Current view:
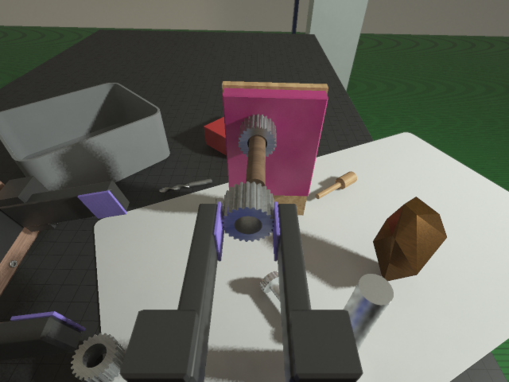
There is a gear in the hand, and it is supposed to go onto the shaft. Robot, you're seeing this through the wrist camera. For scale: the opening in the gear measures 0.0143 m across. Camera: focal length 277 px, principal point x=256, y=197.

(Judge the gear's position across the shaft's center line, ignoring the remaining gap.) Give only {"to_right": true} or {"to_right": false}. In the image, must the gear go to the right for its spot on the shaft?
{"to_right": true}
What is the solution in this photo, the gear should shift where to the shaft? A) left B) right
B
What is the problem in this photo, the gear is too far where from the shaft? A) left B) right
A
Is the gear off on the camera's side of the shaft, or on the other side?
the camera's side
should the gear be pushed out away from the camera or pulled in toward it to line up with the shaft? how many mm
pushed out away from the camera, 2 mm
